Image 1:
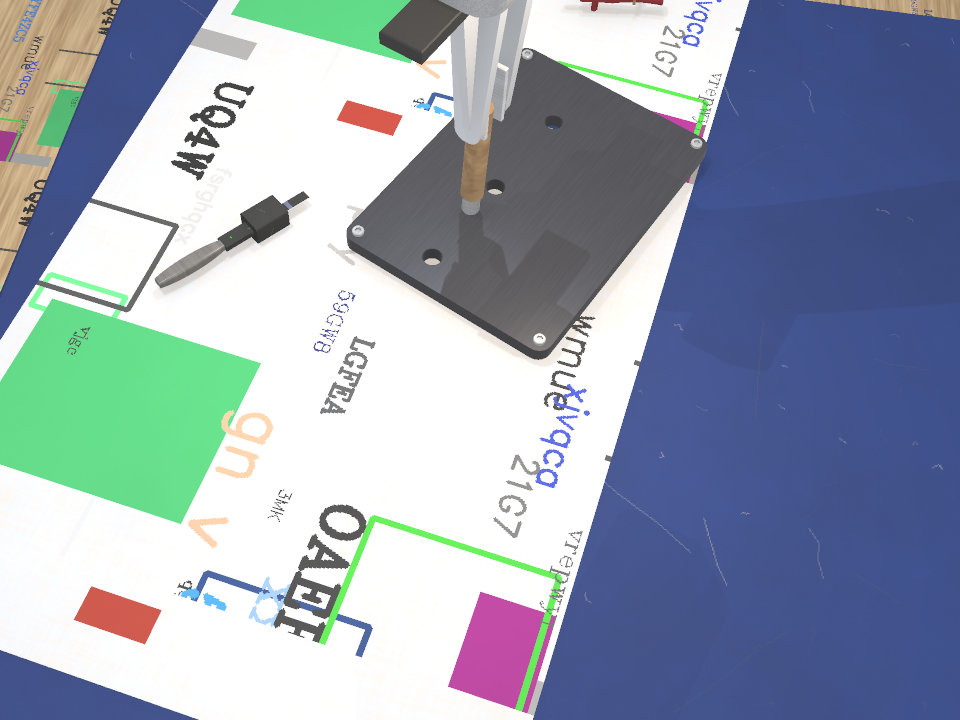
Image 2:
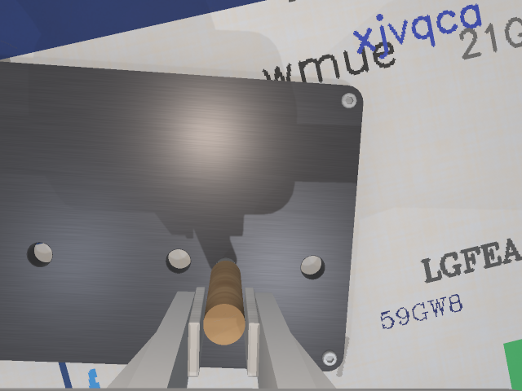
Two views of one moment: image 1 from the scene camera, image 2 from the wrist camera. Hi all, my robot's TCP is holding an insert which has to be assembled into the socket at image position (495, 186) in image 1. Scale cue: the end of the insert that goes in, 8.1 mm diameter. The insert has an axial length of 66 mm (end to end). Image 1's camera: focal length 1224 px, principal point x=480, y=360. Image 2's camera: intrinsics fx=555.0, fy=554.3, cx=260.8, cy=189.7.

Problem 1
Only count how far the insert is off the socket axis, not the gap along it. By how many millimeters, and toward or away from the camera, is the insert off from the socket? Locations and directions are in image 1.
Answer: 14 mm toward the camera.
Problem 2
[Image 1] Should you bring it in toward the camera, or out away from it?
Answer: Out away from it
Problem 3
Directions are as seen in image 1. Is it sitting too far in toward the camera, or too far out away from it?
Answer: Too far in toward the camera
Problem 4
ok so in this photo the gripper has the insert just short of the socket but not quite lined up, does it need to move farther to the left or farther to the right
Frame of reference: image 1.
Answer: farther to the right
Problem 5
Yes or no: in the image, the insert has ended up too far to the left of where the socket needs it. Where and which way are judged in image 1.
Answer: Yes
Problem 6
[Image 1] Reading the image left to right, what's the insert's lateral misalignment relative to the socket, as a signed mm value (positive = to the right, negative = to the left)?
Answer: -11 mm
